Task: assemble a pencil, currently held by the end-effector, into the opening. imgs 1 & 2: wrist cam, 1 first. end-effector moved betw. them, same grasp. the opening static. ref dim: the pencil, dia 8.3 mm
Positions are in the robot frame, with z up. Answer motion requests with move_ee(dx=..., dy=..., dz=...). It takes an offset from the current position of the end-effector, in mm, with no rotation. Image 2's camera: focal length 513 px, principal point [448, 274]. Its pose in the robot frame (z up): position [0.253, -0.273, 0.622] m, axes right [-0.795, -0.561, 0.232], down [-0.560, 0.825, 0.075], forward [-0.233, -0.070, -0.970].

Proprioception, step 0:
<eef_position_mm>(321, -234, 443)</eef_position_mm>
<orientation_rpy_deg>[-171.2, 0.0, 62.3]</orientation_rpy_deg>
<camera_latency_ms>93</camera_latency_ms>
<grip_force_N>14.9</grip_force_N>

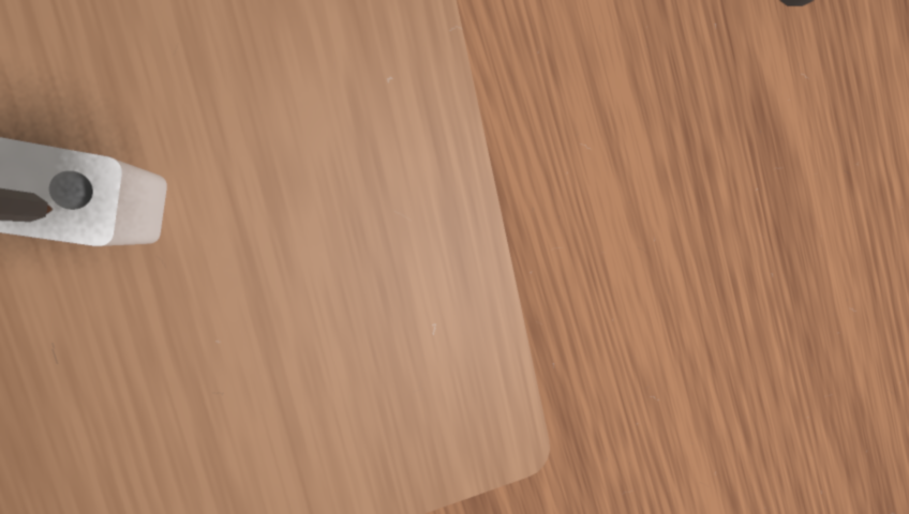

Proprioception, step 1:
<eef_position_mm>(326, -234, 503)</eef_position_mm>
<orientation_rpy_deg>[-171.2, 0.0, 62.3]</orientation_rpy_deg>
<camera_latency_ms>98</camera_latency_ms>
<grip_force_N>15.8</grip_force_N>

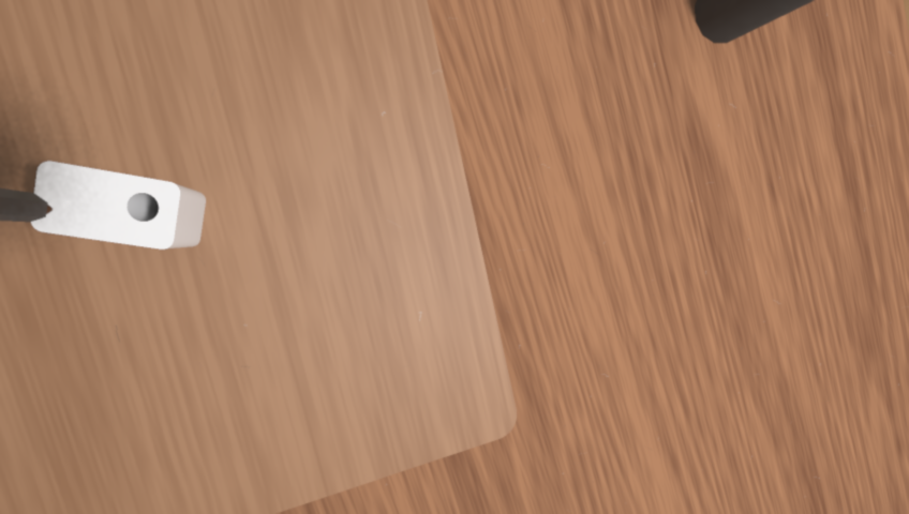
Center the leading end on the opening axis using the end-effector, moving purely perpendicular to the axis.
move_ee(dx=5, dy=-3, dz=0)
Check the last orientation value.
[-171.2, 0.0, 62.3]
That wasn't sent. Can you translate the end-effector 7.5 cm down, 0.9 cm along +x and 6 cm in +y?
move_ee(dx=9, dy=60, dz=-75)
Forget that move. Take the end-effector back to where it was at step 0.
move_ee(dx=-5, dy=0, dz=-60)
